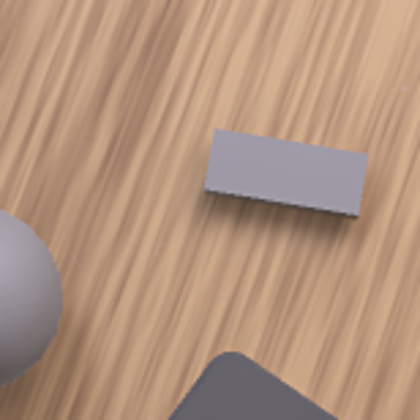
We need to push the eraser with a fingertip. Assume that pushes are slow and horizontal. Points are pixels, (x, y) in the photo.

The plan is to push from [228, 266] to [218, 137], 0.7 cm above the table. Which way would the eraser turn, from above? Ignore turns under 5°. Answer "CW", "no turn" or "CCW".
CW
